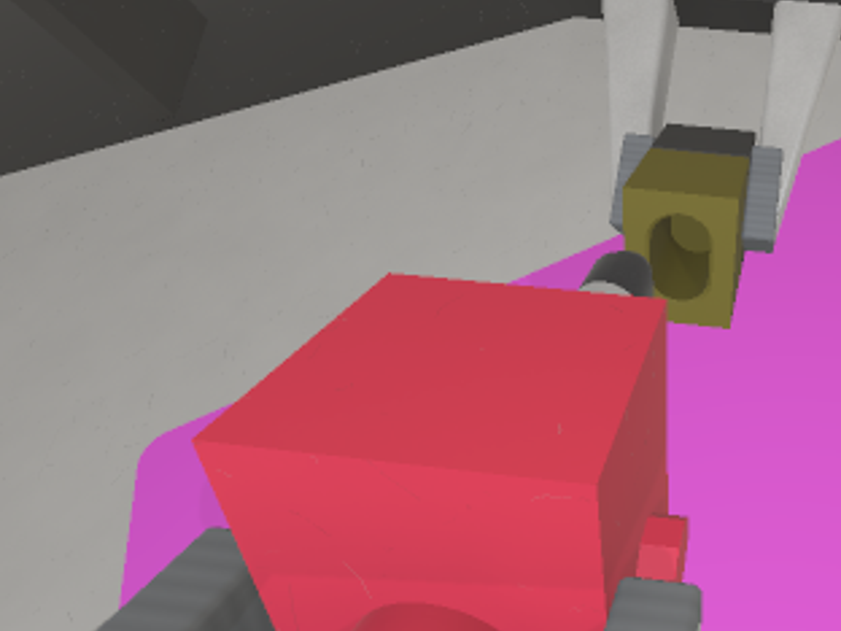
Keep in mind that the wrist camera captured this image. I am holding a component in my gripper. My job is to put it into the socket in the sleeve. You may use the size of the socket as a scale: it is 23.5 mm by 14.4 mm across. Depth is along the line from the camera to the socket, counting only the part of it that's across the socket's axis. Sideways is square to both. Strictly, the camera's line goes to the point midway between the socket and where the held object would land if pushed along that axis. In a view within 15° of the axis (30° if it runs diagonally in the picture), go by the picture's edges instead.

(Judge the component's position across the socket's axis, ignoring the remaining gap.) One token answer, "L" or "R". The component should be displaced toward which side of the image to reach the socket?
R

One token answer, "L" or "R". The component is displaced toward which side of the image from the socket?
L
